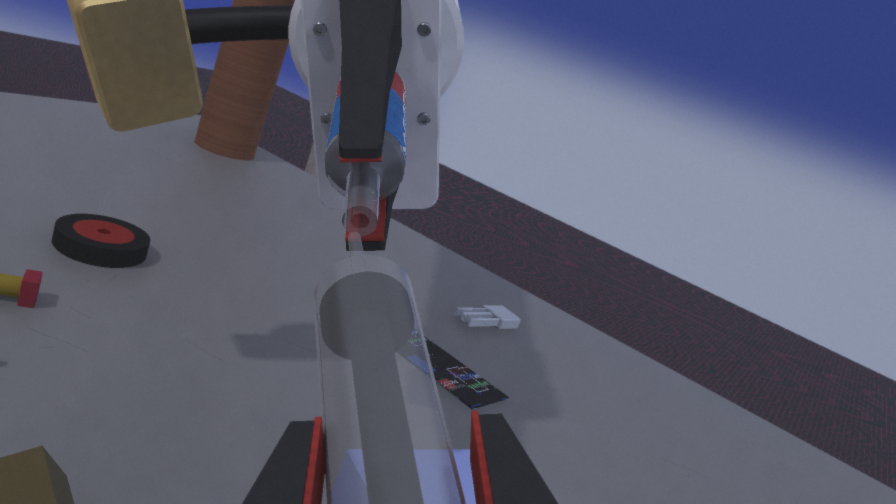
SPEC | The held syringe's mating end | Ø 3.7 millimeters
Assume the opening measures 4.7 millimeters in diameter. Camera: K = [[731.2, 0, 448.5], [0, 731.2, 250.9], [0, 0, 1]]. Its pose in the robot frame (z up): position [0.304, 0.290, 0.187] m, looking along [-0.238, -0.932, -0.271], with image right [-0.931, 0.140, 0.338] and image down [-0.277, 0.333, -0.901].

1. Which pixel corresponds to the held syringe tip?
[354, 236]
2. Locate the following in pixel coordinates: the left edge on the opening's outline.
[350, 220]
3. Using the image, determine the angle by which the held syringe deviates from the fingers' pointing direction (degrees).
11°
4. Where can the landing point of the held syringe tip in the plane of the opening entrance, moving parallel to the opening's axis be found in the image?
[356, 215]
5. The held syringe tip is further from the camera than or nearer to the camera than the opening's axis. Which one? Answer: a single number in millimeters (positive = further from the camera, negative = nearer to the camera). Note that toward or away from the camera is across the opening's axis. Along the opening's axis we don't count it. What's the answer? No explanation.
-1.5
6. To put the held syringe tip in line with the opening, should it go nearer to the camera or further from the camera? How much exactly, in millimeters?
further, 1.5 mm
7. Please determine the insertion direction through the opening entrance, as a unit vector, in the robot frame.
[0.01, -0.96, 0.28]
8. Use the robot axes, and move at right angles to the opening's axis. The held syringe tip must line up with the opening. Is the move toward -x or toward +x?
-x
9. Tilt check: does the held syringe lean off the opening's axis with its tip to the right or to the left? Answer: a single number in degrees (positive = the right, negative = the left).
-8
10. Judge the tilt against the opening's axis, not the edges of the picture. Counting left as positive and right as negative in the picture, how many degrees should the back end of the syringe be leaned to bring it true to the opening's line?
8°
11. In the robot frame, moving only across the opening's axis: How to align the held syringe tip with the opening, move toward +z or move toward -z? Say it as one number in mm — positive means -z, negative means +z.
1.2
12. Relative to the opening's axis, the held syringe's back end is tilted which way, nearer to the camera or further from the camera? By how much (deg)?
nearer, 1°
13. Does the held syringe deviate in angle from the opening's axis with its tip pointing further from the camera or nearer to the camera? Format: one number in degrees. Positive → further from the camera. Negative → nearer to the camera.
1
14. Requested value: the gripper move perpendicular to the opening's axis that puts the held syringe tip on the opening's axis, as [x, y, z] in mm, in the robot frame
[-1.4, -0.3, -1.2]
